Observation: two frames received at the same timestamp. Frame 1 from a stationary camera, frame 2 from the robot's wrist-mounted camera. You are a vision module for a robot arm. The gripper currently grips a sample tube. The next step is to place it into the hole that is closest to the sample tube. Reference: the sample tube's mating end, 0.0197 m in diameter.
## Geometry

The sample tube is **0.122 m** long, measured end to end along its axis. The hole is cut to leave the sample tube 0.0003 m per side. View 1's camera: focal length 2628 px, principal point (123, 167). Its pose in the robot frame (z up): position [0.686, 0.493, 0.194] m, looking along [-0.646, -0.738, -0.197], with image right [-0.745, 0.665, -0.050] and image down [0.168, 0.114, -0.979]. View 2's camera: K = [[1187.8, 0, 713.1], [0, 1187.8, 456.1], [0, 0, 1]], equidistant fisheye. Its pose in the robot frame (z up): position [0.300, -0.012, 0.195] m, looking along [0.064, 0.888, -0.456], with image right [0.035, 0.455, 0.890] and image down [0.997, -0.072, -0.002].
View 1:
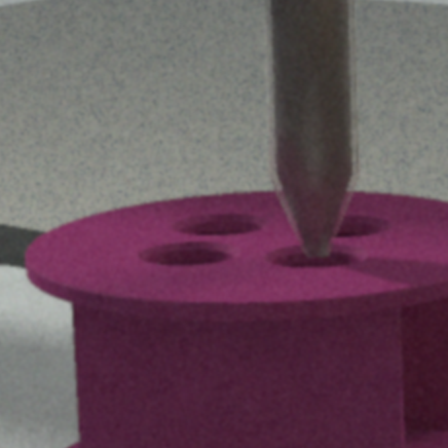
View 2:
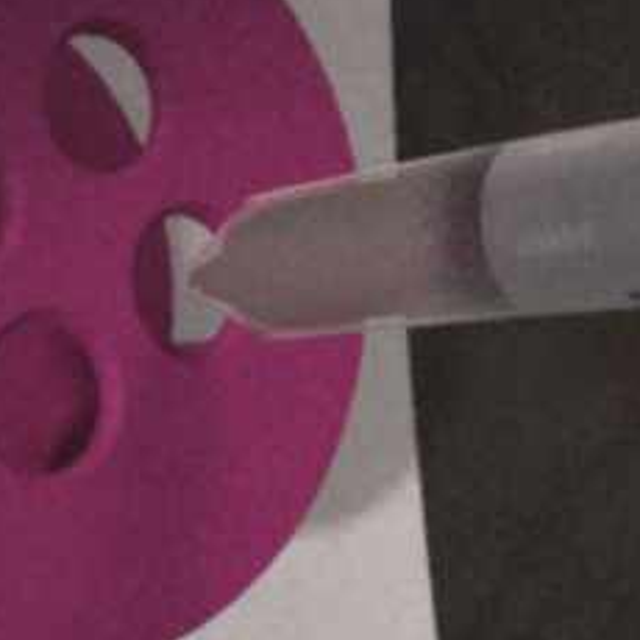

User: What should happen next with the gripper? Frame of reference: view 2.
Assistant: It's lined up and straight, so slide it straight in.
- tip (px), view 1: (316, 254)
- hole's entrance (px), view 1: (316, 255)
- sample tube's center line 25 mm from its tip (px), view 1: (313, 143)
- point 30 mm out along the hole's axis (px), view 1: (311, 122)
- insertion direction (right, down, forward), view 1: [0.05, 0.98, 0.20]
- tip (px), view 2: (195, 280)
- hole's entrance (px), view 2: (194, 281)
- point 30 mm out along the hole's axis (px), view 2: (339, 258)
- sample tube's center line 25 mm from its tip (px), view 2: (313, 260)
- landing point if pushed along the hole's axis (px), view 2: (195, 280)
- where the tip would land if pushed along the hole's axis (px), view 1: (316, 255)

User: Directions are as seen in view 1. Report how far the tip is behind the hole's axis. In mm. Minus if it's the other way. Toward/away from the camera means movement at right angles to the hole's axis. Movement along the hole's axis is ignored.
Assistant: 0.1
